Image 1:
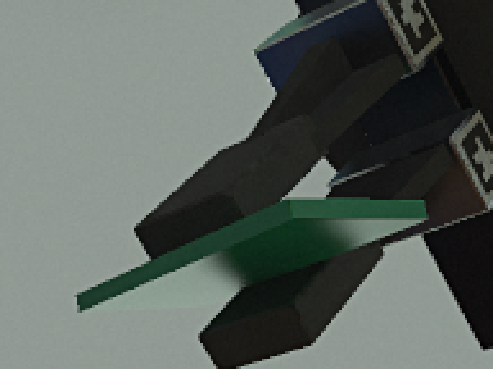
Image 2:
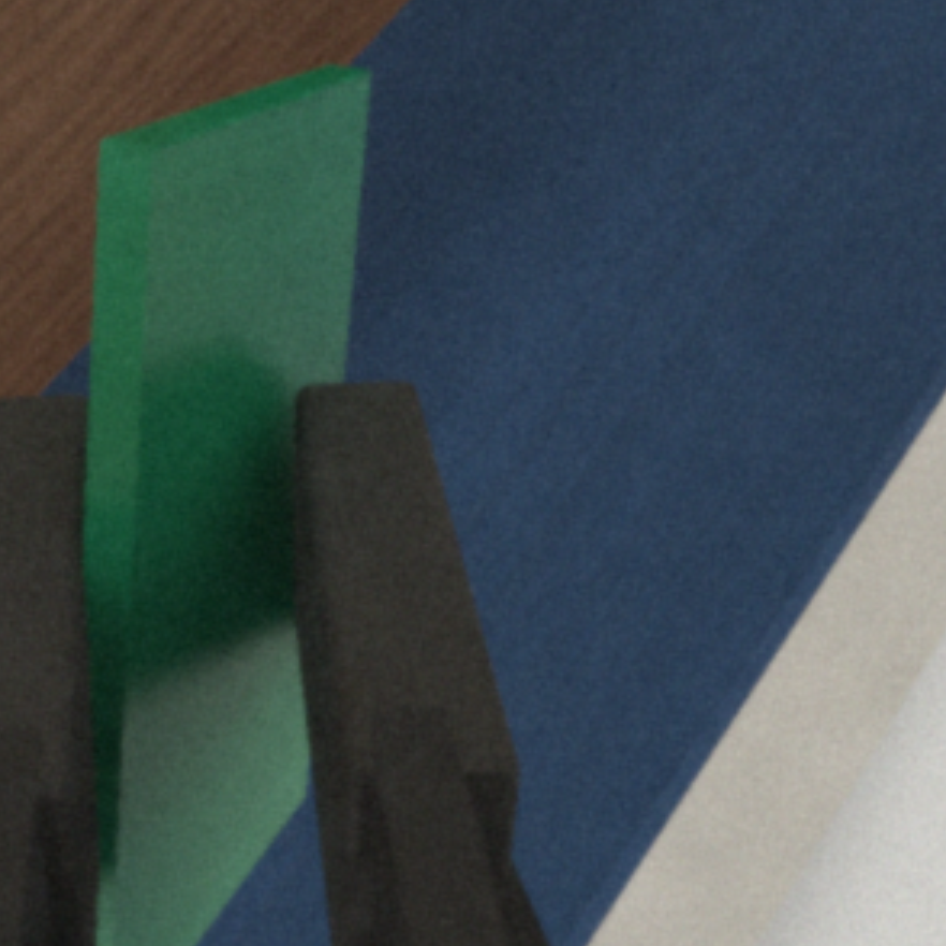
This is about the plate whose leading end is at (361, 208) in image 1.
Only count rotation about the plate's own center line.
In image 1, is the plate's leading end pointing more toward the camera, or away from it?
toward
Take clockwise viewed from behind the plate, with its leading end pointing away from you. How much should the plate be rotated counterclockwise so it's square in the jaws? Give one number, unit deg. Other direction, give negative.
-30
